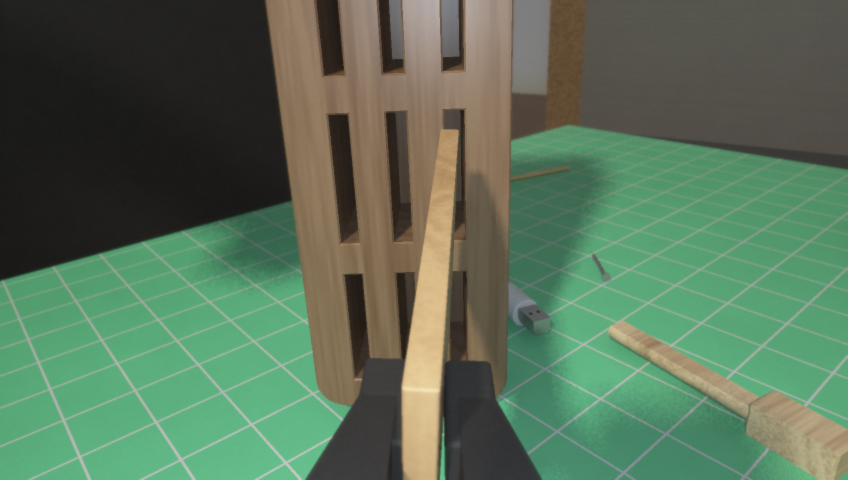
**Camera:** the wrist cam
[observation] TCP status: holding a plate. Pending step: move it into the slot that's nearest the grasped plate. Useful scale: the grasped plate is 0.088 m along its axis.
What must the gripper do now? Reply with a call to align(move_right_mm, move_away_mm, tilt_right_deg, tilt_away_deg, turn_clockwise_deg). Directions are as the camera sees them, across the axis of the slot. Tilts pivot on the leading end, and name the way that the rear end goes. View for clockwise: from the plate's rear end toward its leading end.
align(2.6, -0.1, 4, -6, -3)
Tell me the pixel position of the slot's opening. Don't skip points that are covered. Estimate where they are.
(455, 178)
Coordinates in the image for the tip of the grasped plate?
(447, 198)
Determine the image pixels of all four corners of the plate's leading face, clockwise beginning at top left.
(440, 128), (458, 129), (453, 260), (437, 259)
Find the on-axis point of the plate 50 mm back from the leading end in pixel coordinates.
(436, 316)
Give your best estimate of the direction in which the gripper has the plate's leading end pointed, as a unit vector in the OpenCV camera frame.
[0.08, -0.49, 0.87]
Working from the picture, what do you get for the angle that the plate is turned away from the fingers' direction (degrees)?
7.4°
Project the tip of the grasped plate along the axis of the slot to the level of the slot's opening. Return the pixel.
(446, 179)
